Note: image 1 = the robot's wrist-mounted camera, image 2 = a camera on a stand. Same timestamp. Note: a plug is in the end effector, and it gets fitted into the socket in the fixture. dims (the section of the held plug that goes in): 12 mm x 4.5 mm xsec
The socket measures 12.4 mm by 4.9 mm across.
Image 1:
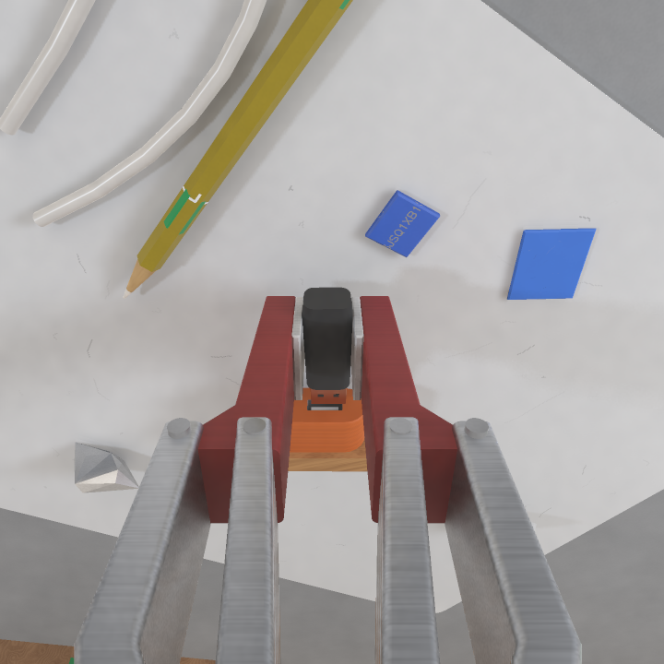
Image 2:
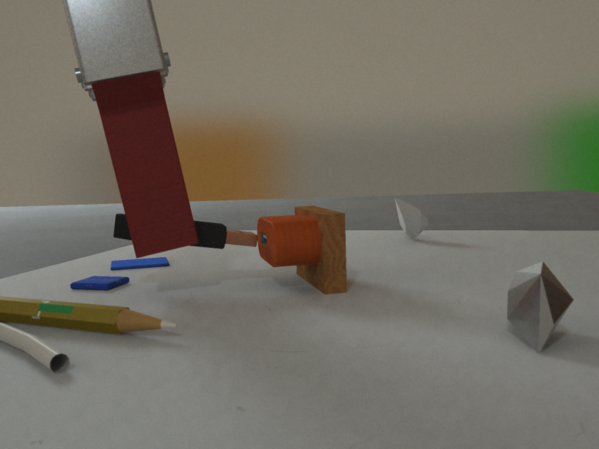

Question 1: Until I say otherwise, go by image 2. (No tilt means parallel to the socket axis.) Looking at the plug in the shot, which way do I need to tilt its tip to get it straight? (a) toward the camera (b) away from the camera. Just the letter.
a
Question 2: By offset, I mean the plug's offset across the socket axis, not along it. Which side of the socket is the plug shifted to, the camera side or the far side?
The far side, 1.3 mm.
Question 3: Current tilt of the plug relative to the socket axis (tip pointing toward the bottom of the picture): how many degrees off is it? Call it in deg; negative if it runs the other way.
9
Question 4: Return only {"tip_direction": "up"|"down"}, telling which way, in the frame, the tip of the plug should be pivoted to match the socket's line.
{"tip_direction": "up"}
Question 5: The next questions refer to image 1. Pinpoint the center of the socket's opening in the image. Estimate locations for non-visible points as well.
[324, 405]
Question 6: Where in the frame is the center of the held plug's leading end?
[328, 398]
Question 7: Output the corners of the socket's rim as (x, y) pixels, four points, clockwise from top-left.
[307, 399], [342, 399], [342, 410], [307, 410]
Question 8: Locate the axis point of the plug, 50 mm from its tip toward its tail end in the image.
[327, 302]
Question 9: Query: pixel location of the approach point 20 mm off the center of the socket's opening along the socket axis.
[324, 365]
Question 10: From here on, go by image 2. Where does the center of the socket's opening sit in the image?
[263, 239]
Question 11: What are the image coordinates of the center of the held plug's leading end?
[254, 239]
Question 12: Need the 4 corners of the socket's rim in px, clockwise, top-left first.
[260, 231], [266, 234], [266, 247], [260, 243]
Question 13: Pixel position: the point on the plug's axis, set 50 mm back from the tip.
[120, 225]
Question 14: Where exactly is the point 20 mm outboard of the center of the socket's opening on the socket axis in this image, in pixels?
[211, 242]
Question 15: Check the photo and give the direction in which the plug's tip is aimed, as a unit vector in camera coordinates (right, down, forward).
[0.96, 0.10, 0.25]
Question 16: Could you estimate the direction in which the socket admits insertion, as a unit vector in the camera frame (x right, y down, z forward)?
[0.97, -0.06, 0.23]
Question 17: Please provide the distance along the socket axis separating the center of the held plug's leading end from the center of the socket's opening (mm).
3.4 mm
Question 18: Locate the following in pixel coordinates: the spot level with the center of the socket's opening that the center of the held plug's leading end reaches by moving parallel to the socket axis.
[263, 238]
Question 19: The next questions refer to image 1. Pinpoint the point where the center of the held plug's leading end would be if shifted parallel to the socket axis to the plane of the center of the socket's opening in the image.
[328, 405]
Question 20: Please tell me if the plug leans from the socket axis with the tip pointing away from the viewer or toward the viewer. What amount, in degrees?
away, 9°
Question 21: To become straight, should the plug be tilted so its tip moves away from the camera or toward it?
It should be tilted so its tip moves toward the camera.
